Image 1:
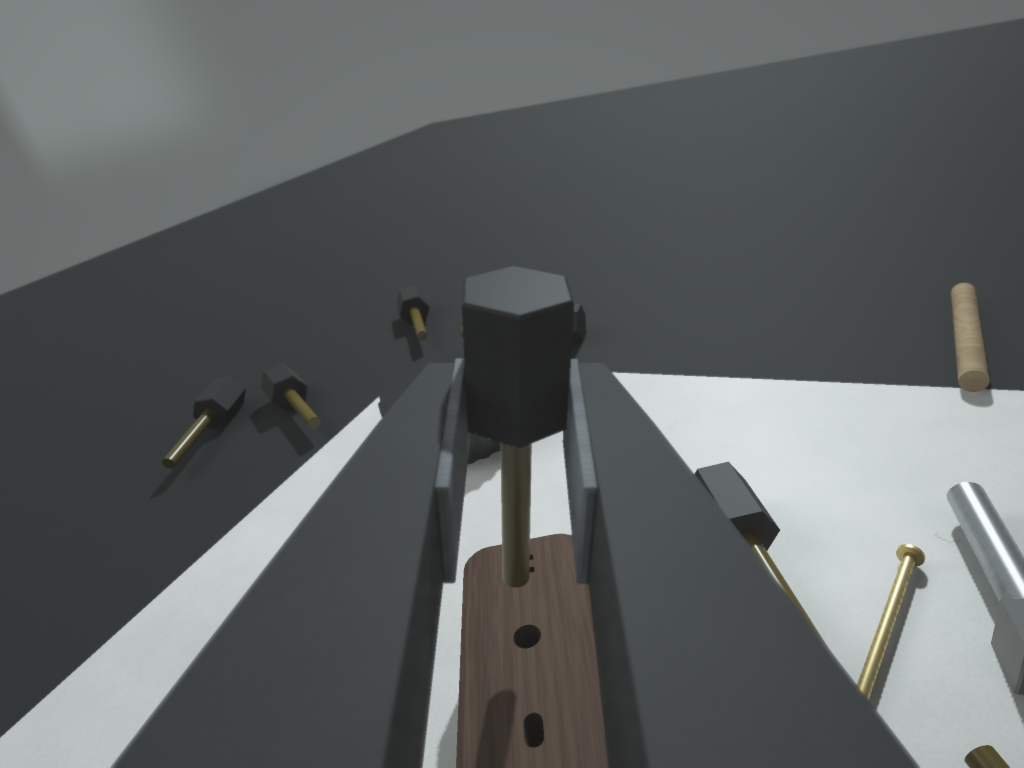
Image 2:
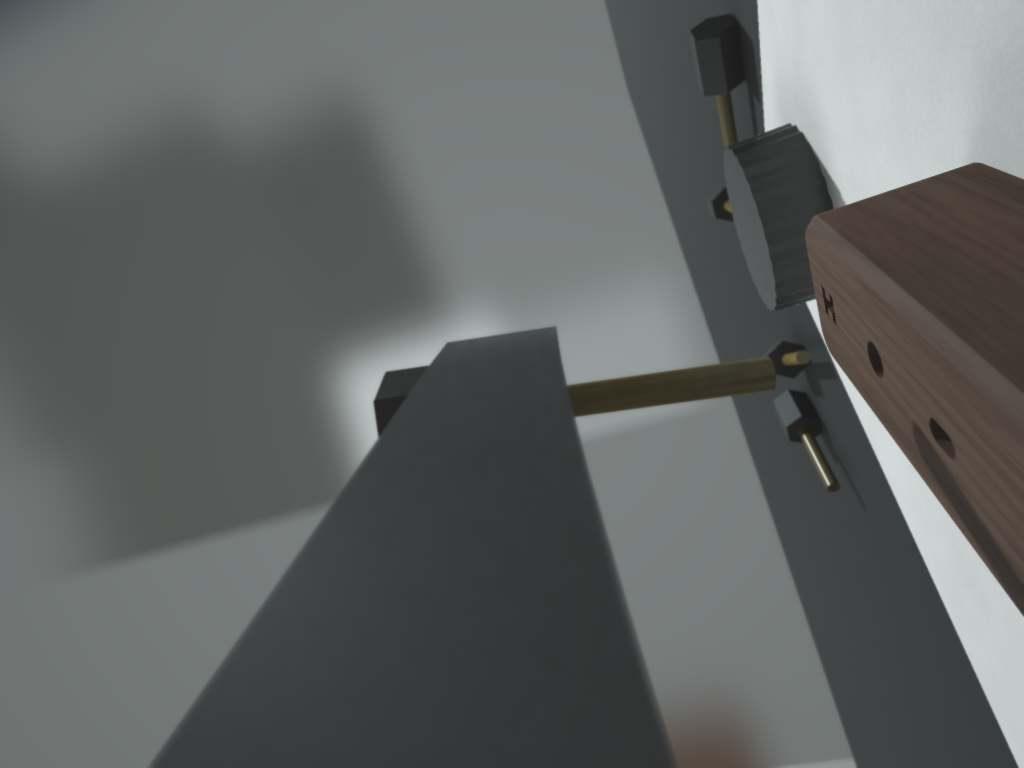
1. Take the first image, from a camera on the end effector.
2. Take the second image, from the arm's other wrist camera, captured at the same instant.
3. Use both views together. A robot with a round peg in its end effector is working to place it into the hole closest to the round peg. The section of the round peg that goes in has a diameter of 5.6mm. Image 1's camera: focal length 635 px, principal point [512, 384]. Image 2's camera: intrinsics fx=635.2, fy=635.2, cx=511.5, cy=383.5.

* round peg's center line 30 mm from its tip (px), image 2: [587, 398]
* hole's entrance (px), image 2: [875, 359]
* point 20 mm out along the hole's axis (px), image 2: [743, 395]
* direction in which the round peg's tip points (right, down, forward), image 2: [0.99, -0.14, -0.10]
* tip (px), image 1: [515, 576]

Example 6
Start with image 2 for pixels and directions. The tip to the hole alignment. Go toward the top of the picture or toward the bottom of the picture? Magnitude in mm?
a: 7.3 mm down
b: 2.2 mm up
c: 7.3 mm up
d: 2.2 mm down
d

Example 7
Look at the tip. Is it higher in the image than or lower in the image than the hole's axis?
higher
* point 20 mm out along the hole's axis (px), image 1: [506, 569]
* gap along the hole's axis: 14.9 mm
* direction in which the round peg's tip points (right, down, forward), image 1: [0.00, 0.84, 0.54]
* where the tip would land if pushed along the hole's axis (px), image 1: [530, 625]
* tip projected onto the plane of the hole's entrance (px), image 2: [867, 346]
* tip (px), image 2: [770, 373]

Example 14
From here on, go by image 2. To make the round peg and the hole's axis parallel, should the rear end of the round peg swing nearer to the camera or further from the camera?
further

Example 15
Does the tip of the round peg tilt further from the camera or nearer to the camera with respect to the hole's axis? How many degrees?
further, 10°
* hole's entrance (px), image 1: [527, 636]
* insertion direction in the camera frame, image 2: [0.92, -0.28, -0.26]
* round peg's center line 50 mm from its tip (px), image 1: [516, 369]

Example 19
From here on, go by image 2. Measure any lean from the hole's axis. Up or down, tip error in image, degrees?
Down 8°

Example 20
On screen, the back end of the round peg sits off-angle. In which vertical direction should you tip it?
Down

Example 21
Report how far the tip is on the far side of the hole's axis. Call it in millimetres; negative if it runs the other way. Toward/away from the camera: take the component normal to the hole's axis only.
1.8

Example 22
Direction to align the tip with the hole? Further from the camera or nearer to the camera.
nearer

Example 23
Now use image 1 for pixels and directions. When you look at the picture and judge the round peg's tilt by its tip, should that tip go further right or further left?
The tip should go further right.

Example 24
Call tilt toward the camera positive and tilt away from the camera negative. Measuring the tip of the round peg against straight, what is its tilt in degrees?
-6°

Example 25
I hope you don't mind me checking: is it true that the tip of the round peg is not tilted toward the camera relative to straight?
Yes
